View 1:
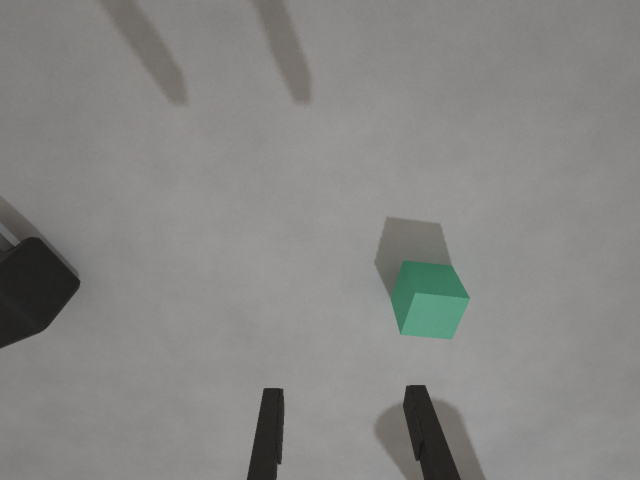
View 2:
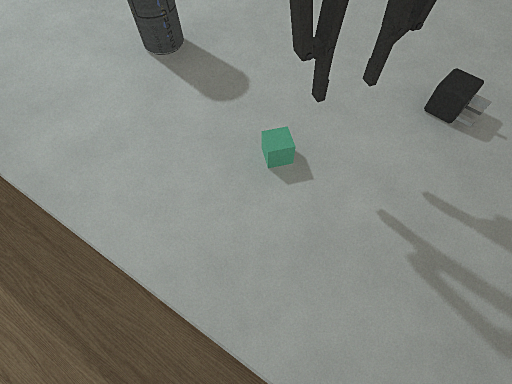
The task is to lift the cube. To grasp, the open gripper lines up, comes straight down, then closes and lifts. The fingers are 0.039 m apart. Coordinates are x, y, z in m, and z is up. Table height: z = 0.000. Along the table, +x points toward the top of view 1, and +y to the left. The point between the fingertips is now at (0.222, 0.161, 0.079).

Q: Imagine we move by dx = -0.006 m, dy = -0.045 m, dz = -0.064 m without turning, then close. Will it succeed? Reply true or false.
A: true
